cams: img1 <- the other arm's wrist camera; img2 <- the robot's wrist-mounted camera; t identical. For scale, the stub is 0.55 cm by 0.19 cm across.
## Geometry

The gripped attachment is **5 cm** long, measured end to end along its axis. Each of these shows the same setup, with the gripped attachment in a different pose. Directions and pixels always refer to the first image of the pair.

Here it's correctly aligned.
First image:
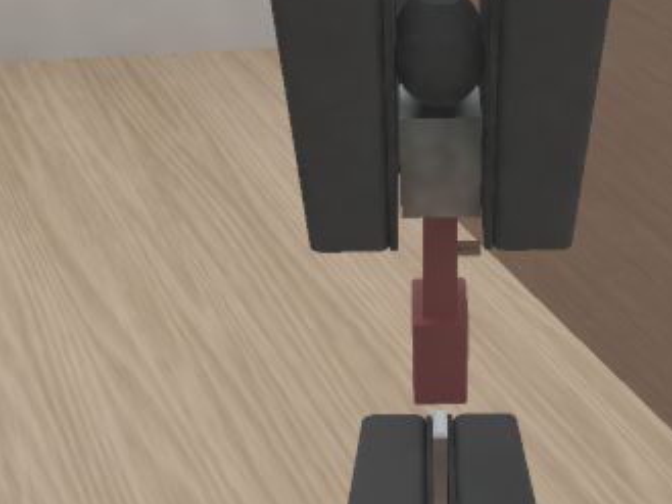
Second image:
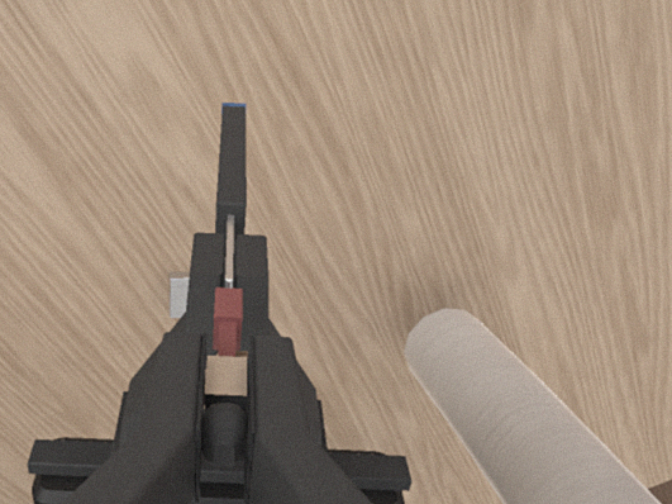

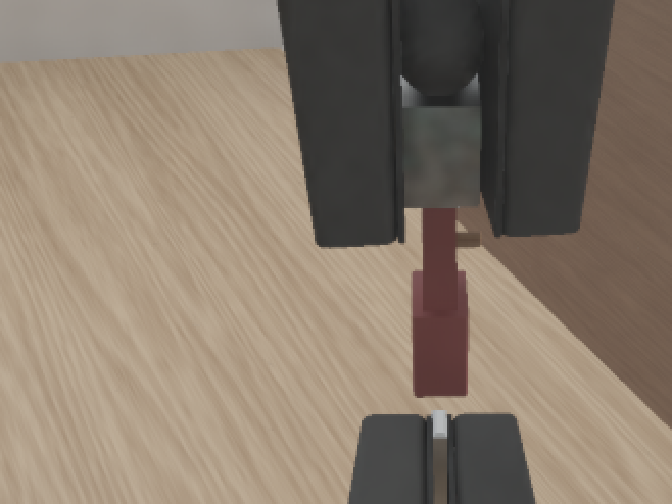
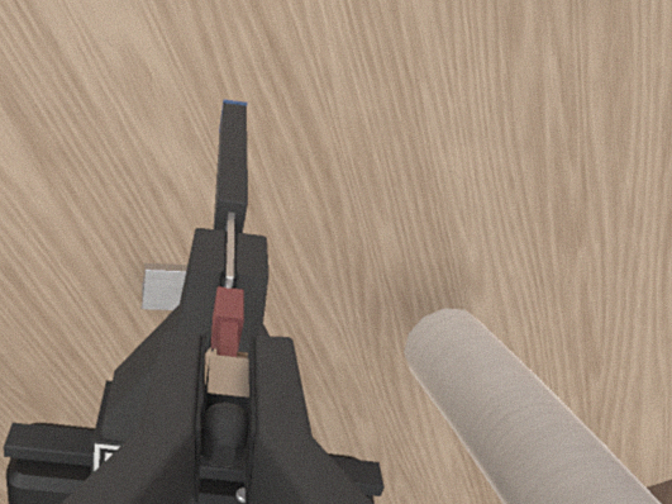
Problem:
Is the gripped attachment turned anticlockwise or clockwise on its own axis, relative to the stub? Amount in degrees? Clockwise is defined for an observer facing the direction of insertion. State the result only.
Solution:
0.0°
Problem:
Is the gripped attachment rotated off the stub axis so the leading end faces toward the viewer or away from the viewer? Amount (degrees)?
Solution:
Toward, 0.2°
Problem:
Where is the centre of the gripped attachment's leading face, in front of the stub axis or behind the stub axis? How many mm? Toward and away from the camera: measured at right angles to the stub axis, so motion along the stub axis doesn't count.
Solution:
0.0 mm
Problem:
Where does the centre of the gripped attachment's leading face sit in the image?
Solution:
(439, 373)
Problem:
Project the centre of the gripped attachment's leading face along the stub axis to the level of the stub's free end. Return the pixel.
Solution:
(439, 421)
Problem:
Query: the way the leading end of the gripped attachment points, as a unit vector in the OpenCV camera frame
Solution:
[0.01, 0.83, 0.55]
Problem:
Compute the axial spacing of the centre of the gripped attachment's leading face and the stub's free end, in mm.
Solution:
7.8 mm

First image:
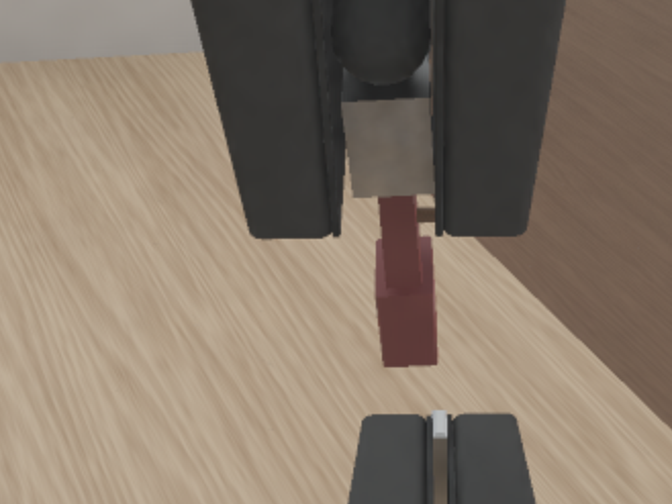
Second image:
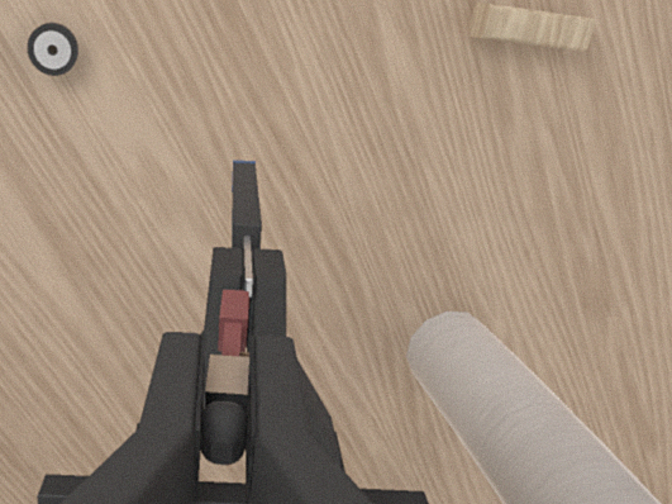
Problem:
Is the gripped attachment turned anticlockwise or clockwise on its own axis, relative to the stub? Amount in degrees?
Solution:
0.0°
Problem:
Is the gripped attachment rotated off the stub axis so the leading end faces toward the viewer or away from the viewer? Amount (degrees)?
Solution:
Away, 9.7°
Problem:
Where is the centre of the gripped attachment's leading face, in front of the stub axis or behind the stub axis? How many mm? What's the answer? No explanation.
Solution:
Behind, 0.7 mm
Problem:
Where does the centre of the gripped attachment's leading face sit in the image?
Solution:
(410, 338)
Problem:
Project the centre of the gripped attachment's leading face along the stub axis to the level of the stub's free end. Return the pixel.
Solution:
(412, 417)
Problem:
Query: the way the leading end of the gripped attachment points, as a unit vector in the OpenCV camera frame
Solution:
[0.06, 0.72, 0.69]
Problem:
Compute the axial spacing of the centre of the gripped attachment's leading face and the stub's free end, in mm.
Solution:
12.8 mm
